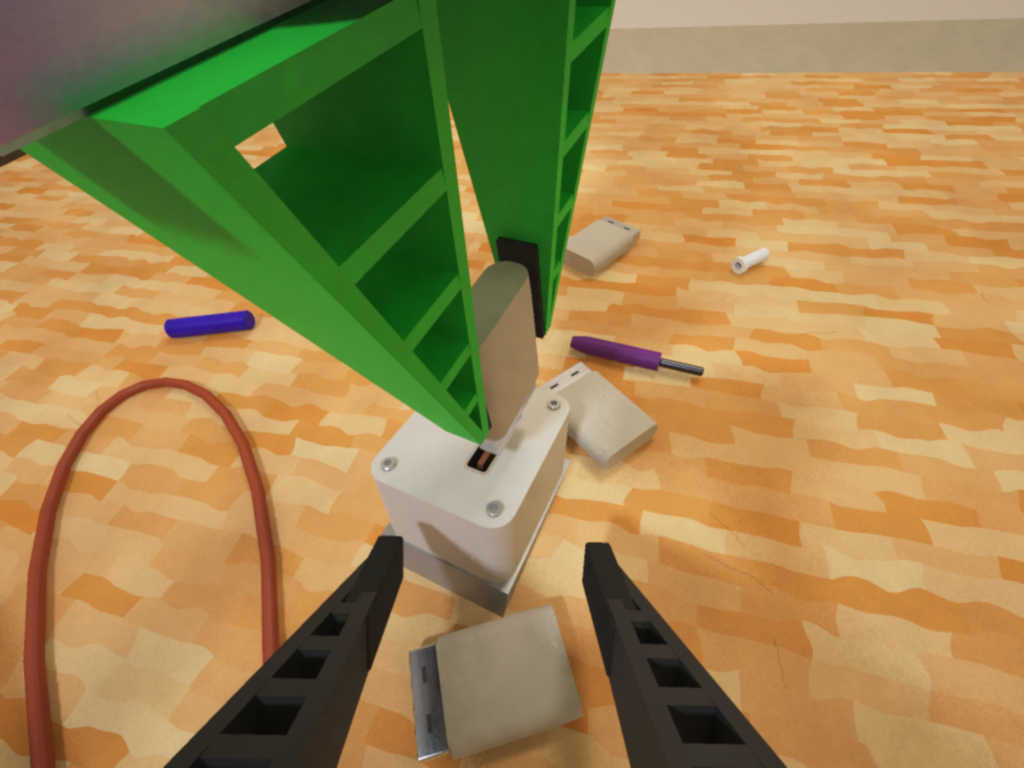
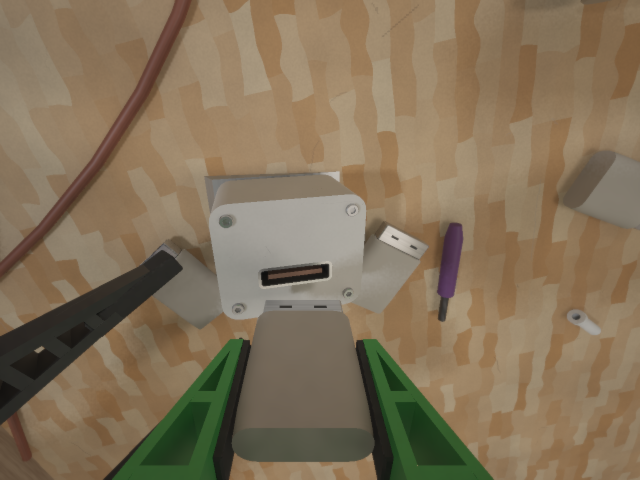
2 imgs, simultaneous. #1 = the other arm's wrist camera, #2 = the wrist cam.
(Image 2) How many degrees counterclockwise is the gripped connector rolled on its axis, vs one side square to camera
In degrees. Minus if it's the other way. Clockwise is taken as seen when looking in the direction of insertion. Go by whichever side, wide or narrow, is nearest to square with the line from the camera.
0
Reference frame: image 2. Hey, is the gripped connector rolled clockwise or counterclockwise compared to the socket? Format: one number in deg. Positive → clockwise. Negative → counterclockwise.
1
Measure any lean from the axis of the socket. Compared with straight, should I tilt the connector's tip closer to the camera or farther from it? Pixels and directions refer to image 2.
Closer to the camera.
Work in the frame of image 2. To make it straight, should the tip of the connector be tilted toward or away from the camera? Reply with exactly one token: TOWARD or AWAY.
TOWARD
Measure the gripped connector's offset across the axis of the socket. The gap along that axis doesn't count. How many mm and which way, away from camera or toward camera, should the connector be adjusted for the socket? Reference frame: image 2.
5 mm toward the camera.
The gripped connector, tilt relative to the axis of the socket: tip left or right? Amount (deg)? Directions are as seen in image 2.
right, 11°
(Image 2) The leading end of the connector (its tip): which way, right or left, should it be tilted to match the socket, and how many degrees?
Left, 11°
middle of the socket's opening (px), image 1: [495, 438]
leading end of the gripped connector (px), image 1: [509, 415]
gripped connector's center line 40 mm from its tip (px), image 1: [486, 312]
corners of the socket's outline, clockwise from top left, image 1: [504, 407], [522, 413], [485, 473], [465, 465]
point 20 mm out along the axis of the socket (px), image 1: [492, 390]
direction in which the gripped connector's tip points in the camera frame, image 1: [0.11, 0.60, 0.79]
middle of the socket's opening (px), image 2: [296, 274]
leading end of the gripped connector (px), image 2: [303, 306]
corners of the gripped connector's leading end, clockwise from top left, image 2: [265, 299], [341, 299], [340, 314], [266, 314]
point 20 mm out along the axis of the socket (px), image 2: [307, 309]
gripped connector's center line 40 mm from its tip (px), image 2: [303, 431]
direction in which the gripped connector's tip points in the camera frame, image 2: [0.00, -0.37, 0.93]
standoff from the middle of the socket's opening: 12 mm
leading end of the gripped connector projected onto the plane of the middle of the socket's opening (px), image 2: [296, 286]
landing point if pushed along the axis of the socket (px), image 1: [510, 443]
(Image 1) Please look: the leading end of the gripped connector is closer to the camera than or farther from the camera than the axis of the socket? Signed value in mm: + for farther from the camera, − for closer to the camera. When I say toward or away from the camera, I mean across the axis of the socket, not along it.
-2
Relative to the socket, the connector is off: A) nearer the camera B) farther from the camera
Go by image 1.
A
